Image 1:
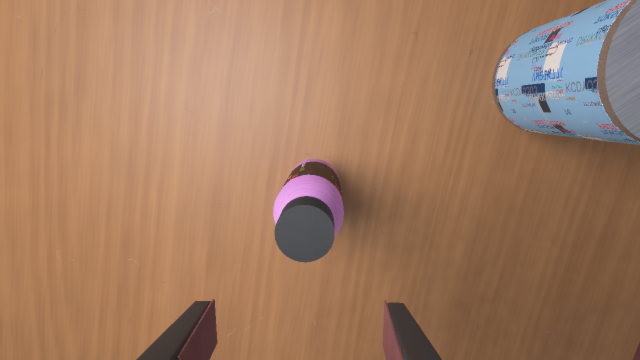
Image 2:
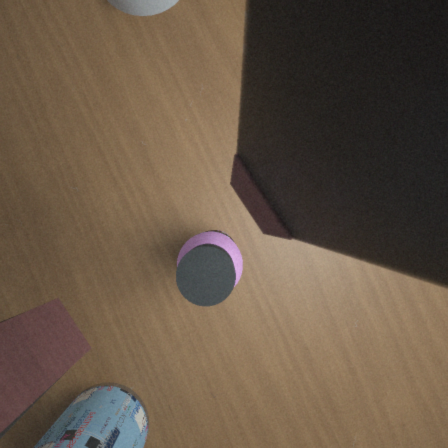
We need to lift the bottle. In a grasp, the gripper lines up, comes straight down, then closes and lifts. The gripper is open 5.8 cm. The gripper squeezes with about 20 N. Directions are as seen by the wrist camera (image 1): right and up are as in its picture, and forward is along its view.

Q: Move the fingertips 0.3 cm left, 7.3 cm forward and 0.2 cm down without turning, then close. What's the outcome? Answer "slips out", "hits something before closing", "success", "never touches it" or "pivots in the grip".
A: never touches it
